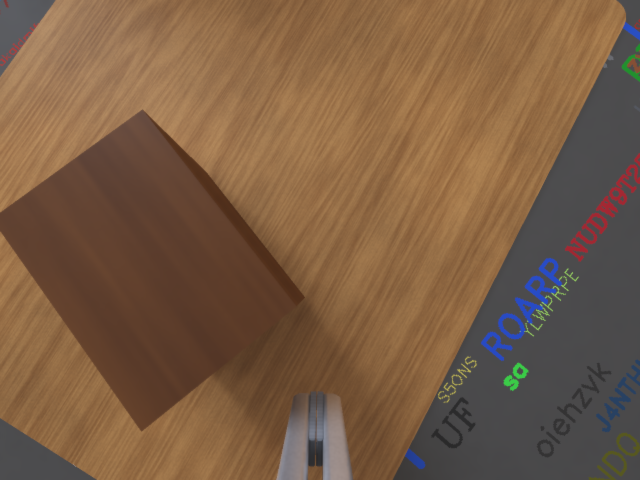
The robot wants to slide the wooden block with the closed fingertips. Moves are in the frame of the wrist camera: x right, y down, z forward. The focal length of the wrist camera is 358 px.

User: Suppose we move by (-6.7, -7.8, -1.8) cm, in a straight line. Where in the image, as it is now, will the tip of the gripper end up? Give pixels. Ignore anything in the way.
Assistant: (48, 121)

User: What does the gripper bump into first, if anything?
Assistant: The wooden block
